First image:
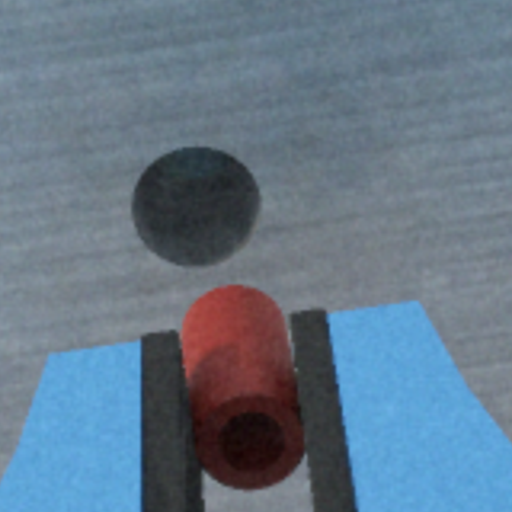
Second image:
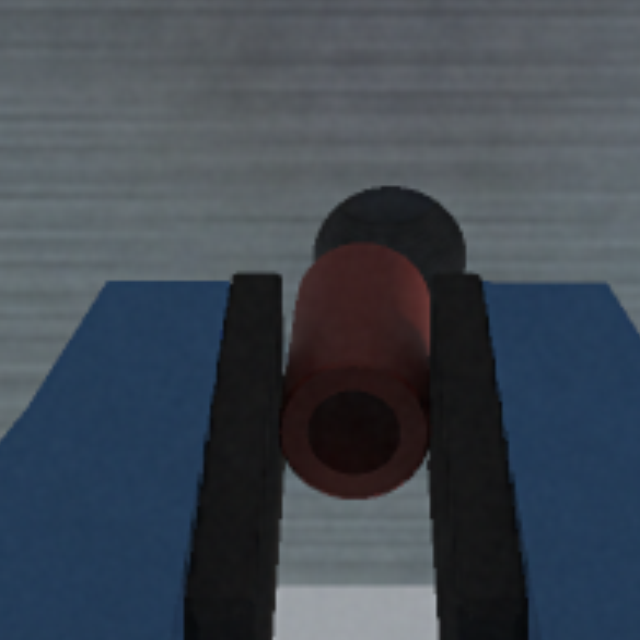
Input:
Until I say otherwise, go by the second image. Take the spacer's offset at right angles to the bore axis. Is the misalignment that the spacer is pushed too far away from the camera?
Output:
No
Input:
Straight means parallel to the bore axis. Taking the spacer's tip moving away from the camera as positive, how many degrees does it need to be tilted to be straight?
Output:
-2°
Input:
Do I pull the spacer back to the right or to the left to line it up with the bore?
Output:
right
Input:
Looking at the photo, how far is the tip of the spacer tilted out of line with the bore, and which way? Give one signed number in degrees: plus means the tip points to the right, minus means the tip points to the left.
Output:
2°
